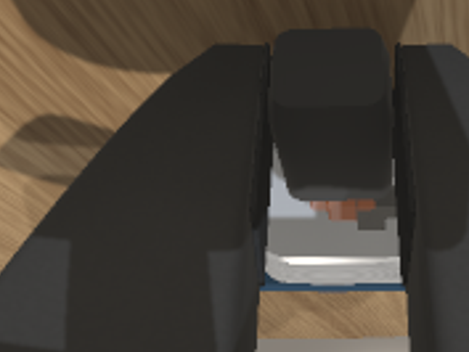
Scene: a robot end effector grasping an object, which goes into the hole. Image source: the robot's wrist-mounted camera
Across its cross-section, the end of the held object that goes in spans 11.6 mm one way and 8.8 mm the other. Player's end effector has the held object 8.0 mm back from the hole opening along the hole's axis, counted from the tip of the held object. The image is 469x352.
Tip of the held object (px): (343, 194)
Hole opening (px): (371, 202)
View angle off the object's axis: 22°
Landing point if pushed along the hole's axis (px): (342, 206)
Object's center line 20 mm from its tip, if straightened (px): (344, 159)
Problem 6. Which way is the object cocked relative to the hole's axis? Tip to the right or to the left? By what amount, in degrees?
3° right
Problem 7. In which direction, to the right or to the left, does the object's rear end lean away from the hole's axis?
Left
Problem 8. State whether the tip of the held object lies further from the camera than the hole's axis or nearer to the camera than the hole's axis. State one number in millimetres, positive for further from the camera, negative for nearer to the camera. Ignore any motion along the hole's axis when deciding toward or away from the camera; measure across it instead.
-1.3
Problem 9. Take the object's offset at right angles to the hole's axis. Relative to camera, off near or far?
Near
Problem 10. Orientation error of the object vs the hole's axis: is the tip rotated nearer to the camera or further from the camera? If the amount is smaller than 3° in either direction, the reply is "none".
Nearer
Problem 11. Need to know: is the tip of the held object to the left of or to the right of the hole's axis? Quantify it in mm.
5.4 mm left
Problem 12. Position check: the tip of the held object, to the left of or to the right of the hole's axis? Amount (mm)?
5.4 mm left
